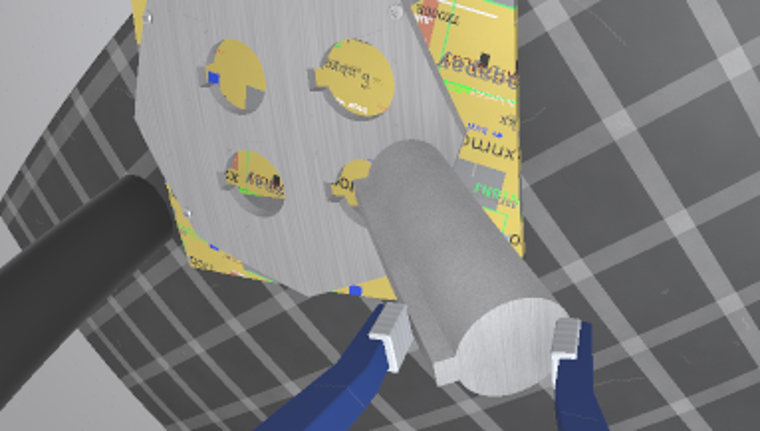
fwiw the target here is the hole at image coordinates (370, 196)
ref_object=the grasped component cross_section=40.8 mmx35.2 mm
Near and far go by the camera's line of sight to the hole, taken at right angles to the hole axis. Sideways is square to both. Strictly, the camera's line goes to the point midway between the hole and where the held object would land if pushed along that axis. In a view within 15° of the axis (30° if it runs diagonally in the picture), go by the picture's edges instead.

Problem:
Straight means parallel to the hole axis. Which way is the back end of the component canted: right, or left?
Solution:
It's canted right.
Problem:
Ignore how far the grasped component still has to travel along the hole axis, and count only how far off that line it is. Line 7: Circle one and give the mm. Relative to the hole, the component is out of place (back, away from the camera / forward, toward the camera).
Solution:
Forward, toward the camera, 27.9 mm
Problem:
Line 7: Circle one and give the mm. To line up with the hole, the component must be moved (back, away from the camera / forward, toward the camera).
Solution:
Back, away from the camera, 27.9 mm
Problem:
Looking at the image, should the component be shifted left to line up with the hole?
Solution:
Yes
